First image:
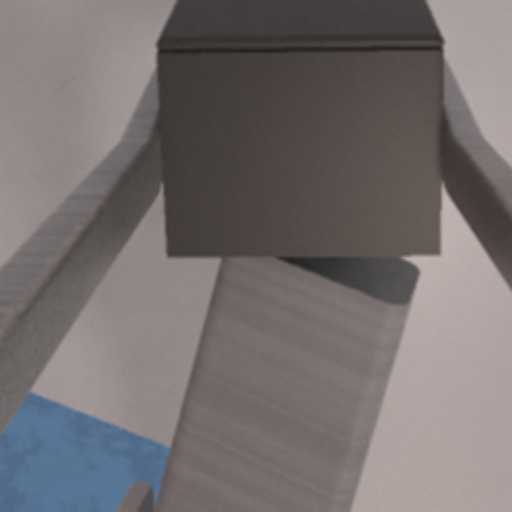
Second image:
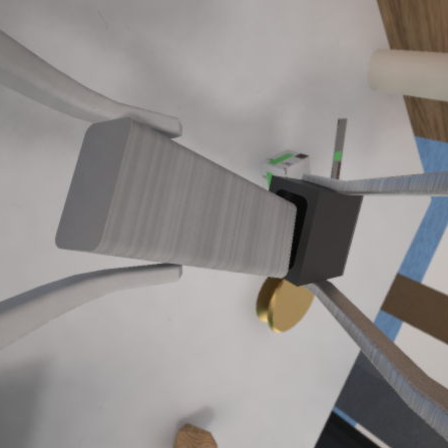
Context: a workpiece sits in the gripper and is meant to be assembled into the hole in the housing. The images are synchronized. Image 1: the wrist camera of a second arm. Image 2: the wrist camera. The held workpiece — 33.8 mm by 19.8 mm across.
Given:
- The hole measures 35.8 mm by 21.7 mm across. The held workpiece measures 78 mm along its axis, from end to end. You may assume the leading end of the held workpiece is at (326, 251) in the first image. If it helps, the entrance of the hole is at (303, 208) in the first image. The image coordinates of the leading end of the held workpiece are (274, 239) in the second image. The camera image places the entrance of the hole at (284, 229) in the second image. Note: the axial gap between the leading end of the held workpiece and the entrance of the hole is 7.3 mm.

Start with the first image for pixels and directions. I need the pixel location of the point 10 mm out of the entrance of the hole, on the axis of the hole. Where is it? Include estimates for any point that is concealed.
(304, 258)
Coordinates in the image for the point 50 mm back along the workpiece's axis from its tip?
(256, 498)
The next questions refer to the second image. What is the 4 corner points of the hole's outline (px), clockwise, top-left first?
(276, 187), (309, 198), (292, 272), (261, 256)
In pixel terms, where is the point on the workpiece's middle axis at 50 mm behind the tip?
(185, 211)
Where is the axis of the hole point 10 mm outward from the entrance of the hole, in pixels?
(268, 229)
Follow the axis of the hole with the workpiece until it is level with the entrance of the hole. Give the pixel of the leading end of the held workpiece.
(285, 238)
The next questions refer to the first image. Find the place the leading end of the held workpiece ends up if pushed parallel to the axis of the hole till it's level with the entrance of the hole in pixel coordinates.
(325, 214)
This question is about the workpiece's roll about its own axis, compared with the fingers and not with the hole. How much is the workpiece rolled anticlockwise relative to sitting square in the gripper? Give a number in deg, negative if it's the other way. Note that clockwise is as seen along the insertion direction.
-1.2
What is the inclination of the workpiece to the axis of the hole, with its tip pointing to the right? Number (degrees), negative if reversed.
15.8
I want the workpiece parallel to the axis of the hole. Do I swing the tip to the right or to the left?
Left
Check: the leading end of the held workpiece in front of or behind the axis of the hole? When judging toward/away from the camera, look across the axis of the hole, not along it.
In front
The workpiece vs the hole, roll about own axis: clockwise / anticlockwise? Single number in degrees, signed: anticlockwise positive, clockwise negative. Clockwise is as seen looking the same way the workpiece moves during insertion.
17.0
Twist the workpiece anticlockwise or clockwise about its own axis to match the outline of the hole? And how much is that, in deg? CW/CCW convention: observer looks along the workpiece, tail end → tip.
Clockwise, 17.0°
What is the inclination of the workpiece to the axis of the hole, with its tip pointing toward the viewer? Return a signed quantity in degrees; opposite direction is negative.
-6.3
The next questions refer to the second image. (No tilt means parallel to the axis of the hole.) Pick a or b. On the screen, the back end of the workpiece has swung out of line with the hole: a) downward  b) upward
b
